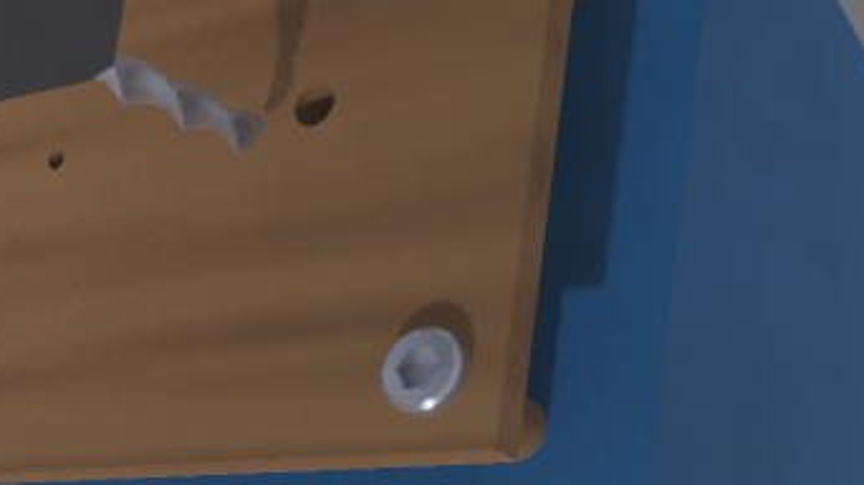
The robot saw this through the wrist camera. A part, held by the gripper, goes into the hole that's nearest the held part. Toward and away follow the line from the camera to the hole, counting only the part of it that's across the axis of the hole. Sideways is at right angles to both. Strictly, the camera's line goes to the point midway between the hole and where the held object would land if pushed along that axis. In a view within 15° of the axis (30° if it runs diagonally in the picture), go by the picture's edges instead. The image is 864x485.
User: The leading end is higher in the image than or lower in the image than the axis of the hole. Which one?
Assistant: lower

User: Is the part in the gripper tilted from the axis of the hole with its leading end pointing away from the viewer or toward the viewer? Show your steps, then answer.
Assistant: Leading end at (251, 136)
10 mm back along its center line: (179, 104)
If it were straight, that would be at (176, 79)
The difference has a component of 15.1 px toward the viewer
At about 10.19 px/mm, that's 15.1 / 10.19 = 1.5 mm
Its back end leans asin(1.5 / 10) = 9° that way, so its leading end points away from the viewer
=> away

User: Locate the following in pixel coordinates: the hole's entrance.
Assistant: (314, 104)

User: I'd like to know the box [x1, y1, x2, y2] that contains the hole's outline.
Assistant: [294, 82, 334, 126]

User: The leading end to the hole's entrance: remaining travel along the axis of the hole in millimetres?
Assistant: 3.1 mm

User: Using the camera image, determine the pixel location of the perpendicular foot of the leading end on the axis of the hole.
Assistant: (293, 87)

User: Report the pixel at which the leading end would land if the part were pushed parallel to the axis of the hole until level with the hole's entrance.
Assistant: (272, 152)
